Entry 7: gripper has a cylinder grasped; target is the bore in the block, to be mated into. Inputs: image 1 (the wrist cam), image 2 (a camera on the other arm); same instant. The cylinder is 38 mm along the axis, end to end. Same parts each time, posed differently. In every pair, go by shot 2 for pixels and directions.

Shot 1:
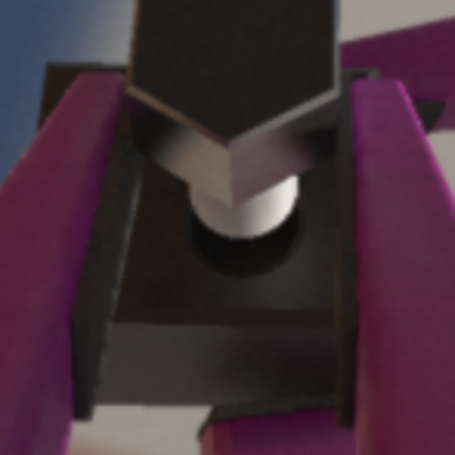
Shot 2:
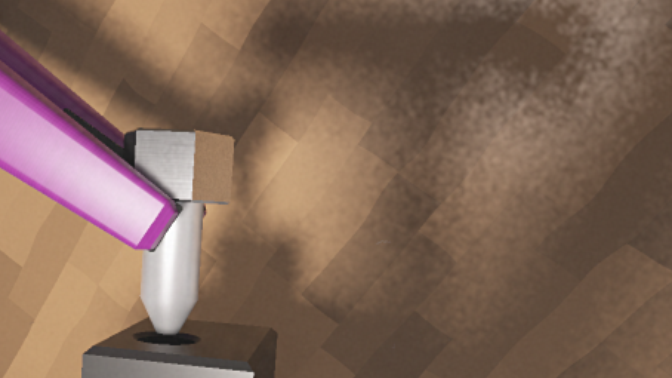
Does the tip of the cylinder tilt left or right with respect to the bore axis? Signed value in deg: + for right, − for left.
0
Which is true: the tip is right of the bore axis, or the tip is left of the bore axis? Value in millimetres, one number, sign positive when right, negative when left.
0.1
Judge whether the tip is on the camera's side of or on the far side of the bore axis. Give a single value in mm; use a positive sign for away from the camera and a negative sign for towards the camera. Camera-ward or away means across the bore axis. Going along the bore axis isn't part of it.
0.1
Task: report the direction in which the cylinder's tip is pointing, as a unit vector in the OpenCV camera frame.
[-0.06, 0.99, 0.08]

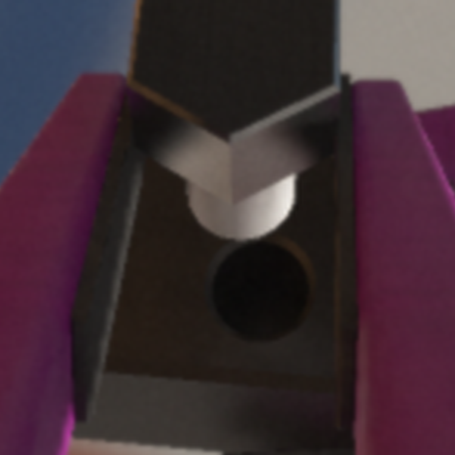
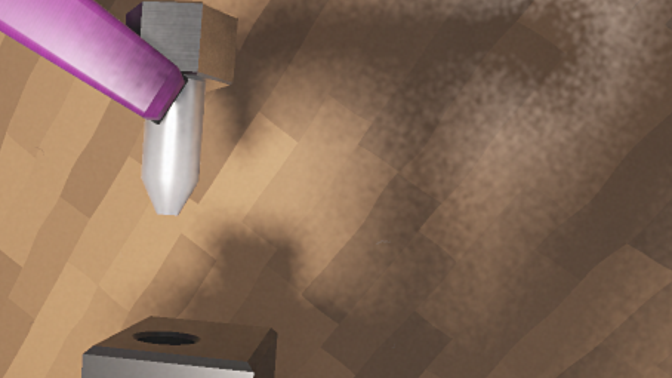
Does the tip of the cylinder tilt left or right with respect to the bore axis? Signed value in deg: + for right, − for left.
-1
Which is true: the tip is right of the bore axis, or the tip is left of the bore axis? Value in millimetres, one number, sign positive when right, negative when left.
-1.2
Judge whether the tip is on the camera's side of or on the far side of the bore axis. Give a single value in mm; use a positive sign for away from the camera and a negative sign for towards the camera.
2.0
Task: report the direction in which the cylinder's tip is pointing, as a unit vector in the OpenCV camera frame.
[-0.08, 0.99, 0.09]
